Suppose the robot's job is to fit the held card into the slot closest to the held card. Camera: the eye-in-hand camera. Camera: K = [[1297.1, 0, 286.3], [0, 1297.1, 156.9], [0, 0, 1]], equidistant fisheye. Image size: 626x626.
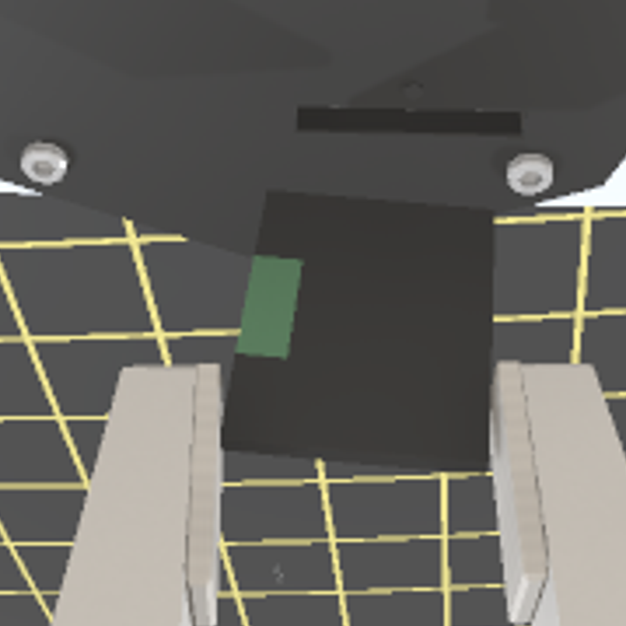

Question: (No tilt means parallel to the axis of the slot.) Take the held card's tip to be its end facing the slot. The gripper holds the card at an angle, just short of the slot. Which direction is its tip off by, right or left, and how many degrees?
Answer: Right, 5.2 degrees

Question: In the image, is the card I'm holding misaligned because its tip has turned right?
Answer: Yes

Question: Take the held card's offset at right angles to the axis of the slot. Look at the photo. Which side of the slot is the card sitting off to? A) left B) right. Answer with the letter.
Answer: A

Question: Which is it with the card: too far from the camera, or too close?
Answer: Too far from the camera, 2.6 mm.

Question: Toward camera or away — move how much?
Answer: 2.6 mm toward the camera.
